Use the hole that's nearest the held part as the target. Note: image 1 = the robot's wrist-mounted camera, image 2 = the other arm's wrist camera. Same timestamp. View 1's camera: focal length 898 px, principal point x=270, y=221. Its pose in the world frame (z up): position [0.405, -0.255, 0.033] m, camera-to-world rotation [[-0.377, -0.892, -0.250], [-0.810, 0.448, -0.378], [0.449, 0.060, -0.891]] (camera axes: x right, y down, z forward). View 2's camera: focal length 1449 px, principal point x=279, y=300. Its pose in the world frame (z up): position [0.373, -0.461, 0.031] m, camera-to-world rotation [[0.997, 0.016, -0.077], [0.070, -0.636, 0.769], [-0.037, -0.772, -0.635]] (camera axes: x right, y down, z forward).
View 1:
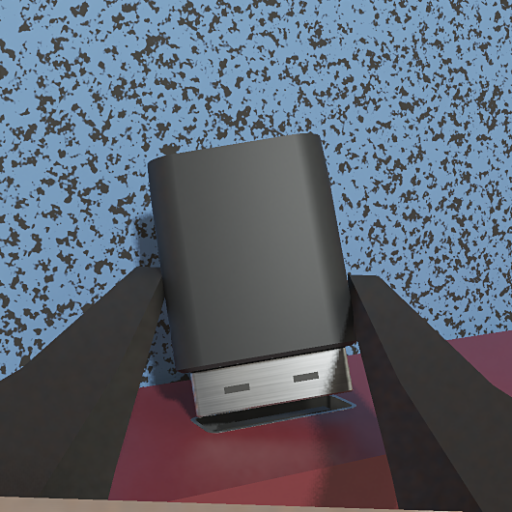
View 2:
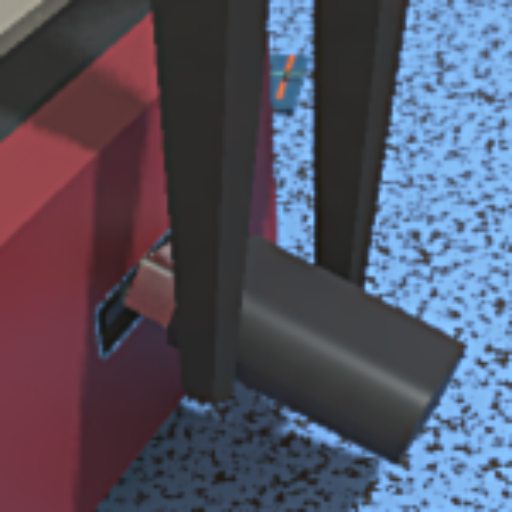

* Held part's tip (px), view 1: x=275, y=403
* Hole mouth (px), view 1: x=275, y=412
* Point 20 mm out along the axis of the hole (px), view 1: x=271, y=295
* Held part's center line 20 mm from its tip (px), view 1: x=255, y=284
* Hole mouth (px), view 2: x=148, y=280
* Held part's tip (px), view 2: x=167, y=262
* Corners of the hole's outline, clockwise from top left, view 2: x=191, y=208, x=195, y=253, x=103, y=357, x=96, y=311
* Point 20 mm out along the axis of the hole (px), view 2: x=271, y=317
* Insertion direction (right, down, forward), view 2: [-0.89, -0.26, 0.37]
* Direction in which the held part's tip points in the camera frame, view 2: [-0.87, -0.46, 0.17]
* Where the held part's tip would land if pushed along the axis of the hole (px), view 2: x=151, y=257
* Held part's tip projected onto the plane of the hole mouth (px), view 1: x=275, y=418

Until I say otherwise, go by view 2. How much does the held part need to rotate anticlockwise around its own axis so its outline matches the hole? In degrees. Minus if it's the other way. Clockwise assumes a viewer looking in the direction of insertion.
26

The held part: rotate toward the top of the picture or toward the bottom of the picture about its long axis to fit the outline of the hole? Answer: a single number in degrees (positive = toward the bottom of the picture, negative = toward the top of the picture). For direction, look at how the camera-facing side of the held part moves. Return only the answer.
26

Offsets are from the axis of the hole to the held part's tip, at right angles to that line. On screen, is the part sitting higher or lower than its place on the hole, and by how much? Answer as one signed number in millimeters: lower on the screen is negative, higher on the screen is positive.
+3.4 mm

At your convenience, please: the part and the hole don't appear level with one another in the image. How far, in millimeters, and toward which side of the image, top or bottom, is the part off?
Toward the top, 3.4 mm

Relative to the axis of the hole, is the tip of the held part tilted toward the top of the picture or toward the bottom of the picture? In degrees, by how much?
11 deg up

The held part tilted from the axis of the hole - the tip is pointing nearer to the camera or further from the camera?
Nearer

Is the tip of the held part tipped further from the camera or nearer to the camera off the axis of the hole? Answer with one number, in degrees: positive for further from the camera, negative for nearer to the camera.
-12

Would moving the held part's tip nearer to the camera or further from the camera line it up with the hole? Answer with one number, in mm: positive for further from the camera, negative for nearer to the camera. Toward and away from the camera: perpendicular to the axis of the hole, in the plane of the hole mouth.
1.1

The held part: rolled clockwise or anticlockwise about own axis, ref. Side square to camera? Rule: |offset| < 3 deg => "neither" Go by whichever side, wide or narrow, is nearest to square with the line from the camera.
Anticlockwise
